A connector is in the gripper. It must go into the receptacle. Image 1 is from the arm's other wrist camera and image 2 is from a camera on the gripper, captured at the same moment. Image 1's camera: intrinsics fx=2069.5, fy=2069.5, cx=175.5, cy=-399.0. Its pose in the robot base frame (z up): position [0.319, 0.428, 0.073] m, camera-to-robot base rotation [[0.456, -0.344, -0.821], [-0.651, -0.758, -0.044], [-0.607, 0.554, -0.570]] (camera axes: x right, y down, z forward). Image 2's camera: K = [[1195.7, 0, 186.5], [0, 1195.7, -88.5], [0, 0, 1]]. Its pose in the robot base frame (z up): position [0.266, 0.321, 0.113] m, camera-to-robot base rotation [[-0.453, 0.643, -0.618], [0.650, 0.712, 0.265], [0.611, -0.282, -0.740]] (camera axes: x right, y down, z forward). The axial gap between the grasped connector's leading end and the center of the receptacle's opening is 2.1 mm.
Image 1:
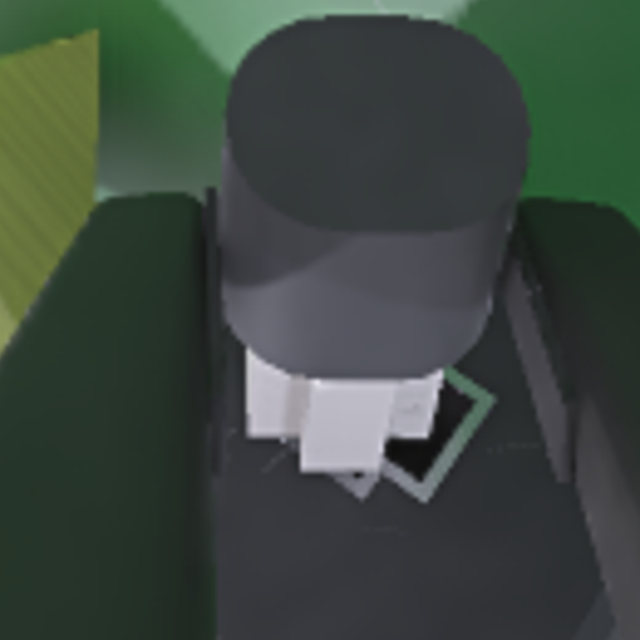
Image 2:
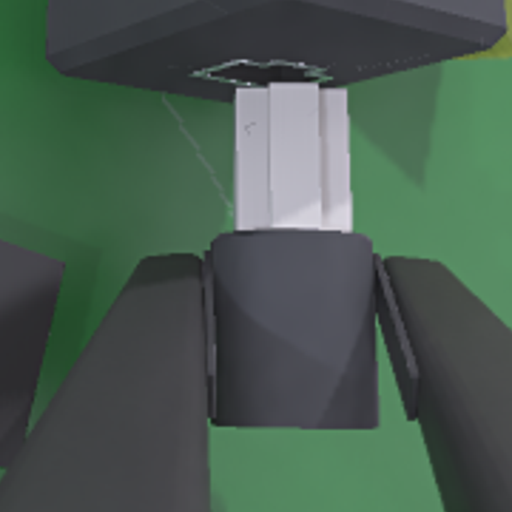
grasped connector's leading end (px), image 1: (335, 387)
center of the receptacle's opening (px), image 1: (373, 388)
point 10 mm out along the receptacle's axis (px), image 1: (384, 317)
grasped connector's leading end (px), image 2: (288, 93)
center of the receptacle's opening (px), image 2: (262, 76)
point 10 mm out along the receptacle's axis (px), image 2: (264, 168)
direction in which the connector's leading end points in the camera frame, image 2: [0.01, -0.93, 0.36]
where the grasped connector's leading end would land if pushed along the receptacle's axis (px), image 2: (288, 74)
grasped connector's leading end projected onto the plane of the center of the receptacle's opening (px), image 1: (333, 402)
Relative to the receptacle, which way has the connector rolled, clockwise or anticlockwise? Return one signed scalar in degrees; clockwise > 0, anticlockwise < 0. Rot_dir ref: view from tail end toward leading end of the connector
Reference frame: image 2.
-37
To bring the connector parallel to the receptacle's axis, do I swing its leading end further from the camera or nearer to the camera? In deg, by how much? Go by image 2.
1° nearer
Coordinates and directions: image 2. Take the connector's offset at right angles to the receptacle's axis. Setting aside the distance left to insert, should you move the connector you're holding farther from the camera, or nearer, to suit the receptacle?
Farther
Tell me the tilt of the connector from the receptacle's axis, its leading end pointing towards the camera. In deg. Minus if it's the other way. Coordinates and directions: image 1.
0
